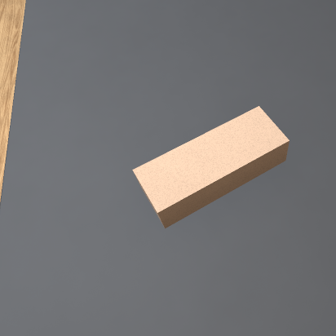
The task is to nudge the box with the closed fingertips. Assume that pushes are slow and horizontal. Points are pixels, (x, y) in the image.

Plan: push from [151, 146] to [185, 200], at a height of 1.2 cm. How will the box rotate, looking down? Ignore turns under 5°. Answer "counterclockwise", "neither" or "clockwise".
counterclockwise
